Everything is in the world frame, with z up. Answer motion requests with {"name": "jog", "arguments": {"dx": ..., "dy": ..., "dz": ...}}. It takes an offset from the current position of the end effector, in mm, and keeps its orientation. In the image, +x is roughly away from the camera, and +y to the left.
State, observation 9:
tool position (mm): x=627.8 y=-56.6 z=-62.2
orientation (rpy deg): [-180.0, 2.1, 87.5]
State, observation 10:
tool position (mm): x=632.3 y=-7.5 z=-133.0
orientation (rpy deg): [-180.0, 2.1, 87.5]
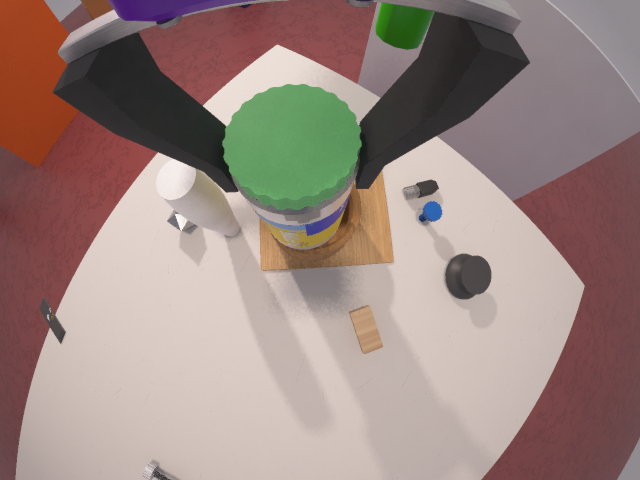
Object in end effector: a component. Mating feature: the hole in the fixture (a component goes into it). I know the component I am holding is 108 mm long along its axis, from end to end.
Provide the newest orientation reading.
[-180.0, 2.1, 87.5]
